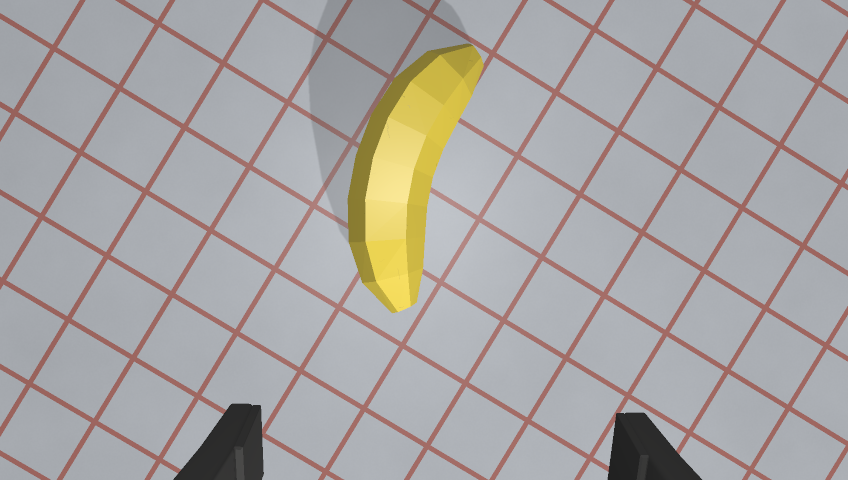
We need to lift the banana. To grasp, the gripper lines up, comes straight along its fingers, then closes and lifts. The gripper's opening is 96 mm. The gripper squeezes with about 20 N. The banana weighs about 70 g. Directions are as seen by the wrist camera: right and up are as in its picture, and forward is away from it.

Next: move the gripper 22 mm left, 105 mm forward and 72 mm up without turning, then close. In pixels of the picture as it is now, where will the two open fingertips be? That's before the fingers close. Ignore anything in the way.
(272, 201) and (491, 207)

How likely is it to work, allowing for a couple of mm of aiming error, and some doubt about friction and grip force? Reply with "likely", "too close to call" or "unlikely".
likely

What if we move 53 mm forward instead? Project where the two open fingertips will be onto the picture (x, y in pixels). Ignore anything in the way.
(300, 392) and (567, 399)
